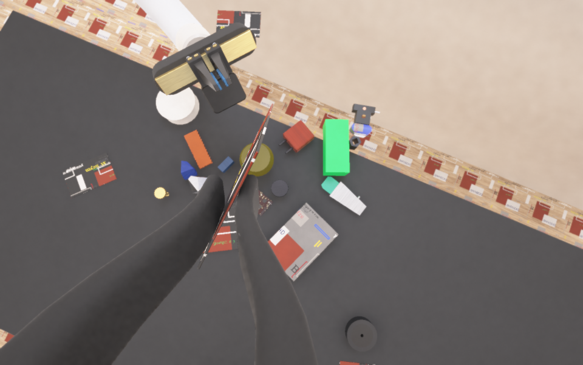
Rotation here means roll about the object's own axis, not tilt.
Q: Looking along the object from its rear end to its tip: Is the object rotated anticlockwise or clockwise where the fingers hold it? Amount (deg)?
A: clockwise, 28°
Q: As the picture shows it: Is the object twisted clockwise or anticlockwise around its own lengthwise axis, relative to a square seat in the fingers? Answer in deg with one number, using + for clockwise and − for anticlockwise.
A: 28
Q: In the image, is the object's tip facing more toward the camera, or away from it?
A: away
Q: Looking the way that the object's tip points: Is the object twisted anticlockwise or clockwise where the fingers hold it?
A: clockwise
